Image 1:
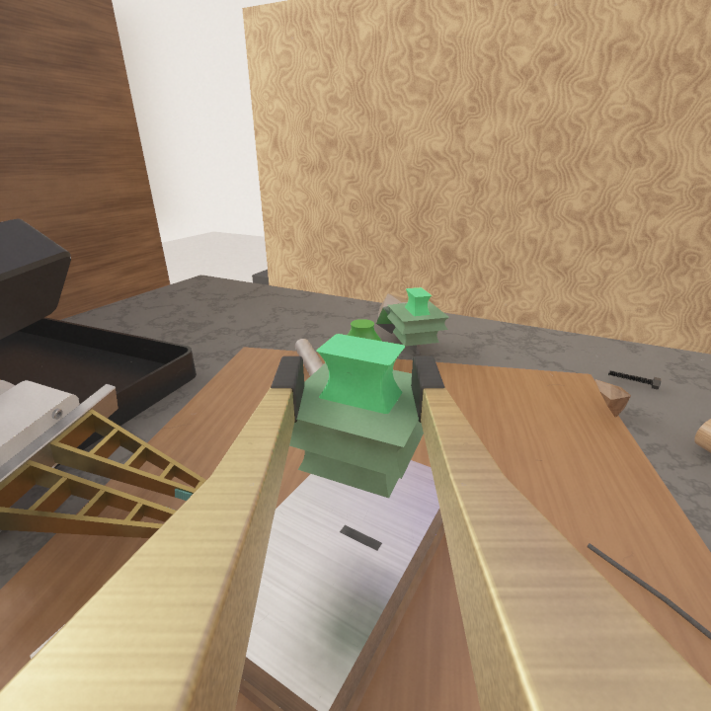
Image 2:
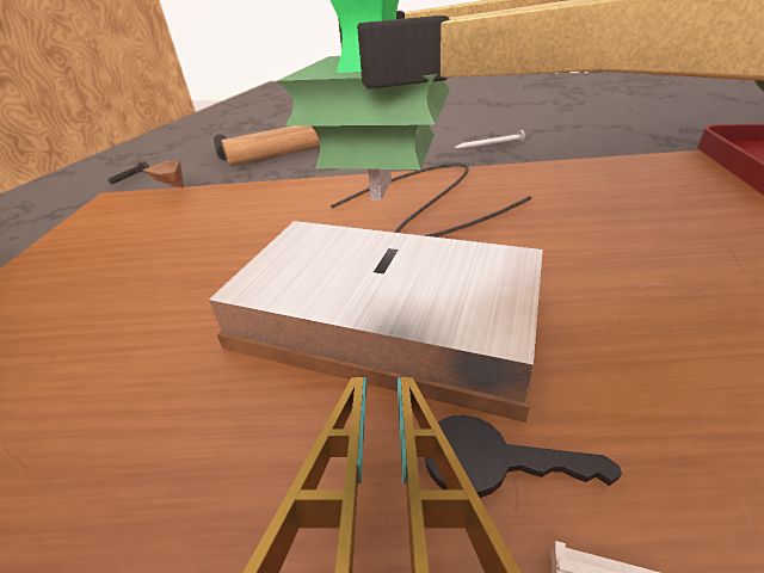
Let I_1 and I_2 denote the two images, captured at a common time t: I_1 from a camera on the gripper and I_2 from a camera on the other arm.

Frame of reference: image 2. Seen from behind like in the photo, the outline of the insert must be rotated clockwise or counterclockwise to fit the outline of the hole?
clockwise
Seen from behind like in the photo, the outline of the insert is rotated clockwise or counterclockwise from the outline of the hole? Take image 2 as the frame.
counterclockwise
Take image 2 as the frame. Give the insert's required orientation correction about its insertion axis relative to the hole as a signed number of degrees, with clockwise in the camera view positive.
7°
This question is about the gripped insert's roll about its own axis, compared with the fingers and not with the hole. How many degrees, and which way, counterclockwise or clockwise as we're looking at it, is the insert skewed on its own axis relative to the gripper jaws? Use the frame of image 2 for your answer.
23 degrees clockwise
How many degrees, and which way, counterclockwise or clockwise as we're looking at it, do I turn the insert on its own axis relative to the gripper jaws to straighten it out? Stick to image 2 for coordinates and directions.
23 degrees counterclockwise
